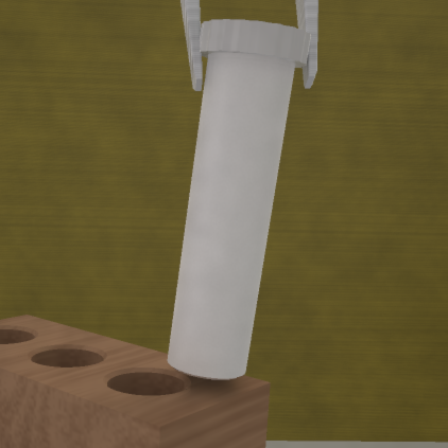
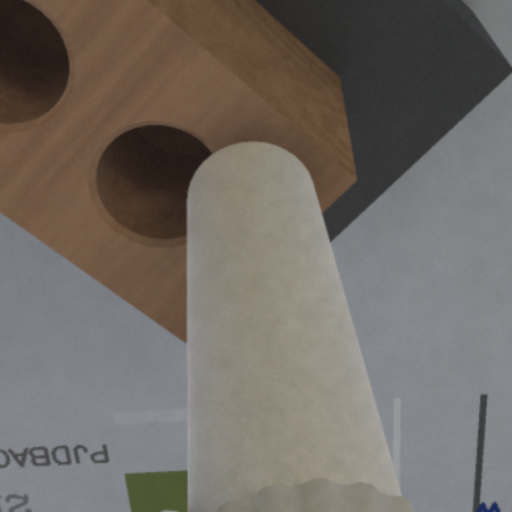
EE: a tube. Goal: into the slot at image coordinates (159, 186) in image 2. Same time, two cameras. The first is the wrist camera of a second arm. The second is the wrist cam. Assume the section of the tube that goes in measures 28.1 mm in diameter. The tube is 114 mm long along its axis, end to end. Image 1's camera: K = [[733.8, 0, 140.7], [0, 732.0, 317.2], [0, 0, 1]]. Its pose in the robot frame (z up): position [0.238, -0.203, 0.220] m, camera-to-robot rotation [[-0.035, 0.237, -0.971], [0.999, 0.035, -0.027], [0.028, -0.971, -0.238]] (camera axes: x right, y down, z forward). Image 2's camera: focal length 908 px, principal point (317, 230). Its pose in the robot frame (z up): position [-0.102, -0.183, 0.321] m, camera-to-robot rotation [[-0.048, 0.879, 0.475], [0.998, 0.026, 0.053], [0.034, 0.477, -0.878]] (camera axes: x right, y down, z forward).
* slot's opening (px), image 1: (146, 380)
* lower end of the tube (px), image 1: (206, 367)
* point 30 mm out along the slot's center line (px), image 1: (149, 299)
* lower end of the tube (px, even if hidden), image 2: (251, 198)
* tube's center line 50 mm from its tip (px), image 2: (269, 327)
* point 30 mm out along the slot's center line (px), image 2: (140, 253)
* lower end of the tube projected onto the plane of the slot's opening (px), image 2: (252, 187)
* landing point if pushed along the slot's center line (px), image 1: (205, 382)
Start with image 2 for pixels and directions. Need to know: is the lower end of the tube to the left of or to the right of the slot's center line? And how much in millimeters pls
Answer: right, 20.6 mm
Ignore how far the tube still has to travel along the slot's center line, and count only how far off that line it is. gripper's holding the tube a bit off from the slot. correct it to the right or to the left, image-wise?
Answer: to the left
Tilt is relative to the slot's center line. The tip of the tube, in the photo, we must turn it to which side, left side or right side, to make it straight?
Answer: right
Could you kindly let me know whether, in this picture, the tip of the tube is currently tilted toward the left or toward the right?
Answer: The tip is tilted toward the left.
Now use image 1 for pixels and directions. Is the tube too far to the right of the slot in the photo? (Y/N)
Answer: Y
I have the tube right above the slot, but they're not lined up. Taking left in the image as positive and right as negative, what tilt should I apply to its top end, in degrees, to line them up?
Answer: 5°
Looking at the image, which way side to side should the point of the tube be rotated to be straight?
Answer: Right
